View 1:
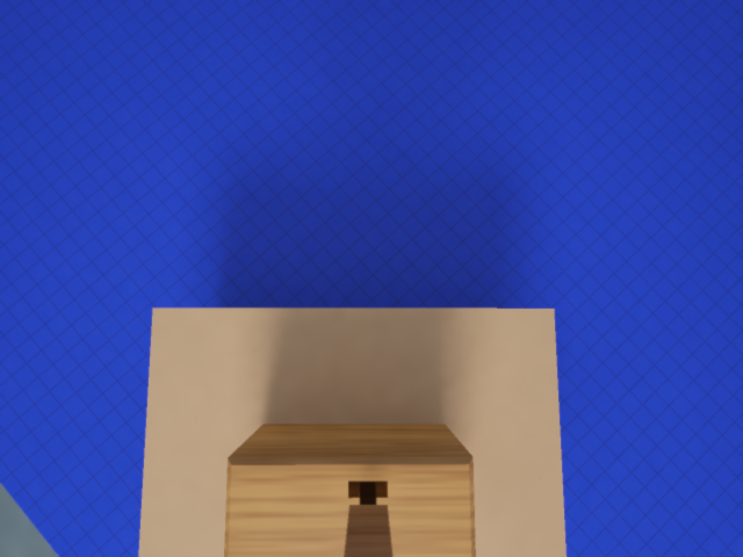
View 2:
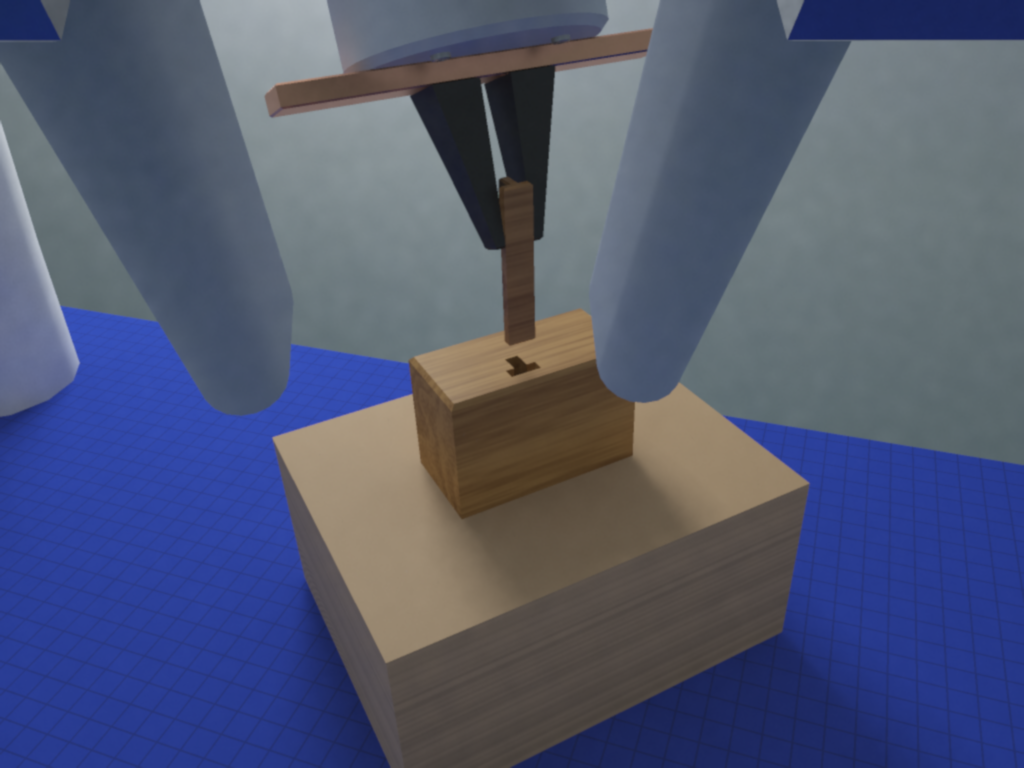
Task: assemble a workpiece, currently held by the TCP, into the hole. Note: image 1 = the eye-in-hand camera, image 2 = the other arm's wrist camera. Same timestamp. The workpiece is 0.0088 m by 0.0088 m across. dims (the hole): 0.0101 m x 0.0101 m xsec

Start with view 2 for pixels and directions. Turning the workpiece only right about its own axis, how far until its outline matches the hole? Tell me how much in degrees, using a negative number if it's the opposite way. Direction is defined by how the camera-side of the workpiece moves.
0

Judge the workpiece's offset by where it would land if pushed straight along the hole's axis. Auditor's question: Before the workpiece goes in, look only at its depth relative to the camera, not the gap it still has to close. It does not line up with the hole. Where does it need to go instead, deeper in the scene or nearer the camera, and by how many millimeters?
Nearer the camera, 1 mm

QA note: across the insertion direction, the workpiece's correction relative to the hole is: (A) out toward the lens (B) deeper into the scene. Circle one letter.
A
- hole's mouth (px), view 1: (368, 502)
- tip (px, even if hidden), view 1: (368, 523)
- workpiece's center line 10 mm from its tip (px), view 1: (368, 544)
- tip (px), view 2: (515, 337)
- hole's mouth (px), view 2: (518, 364)
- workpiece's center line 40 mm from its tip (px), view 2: (511, 211)
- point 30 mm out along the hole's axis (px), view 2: (515, 276)
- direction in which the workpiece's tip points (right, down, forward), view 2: [0.03, 0.84, 0.54]
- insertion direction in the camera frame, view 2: [0.04, 0.84, 0.55]
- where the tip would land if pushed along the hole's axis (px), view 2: (516, 362)
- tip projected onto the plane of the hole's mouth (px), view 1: (368, 508)
